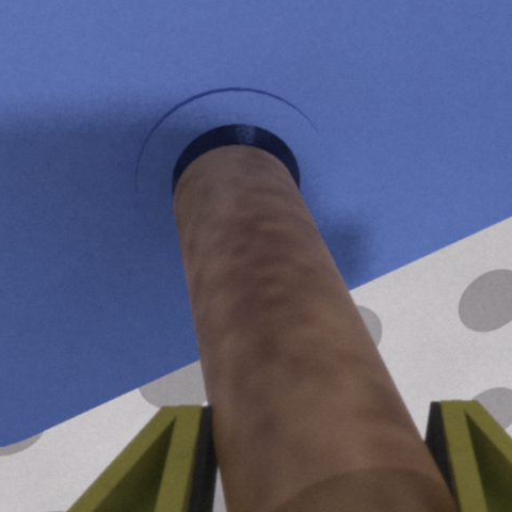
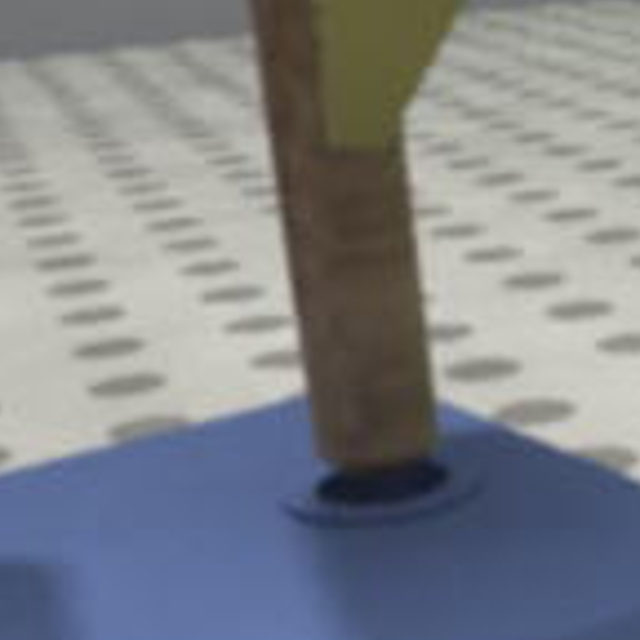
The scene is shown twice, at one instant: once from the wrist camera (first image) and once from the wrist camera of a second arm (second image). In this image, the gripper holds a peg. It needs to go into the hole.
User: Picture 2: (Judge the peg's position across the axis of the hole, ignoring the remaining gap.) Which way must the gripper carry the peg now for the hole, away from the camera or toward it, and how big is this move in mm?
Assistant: Away from the camera, 1 mm.
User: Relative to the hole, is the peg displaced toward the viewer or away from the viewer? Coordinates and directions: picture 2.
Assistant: Toward the viewer
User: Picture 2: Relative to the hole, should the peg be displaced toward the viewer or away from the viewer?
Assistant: Away from the viewer
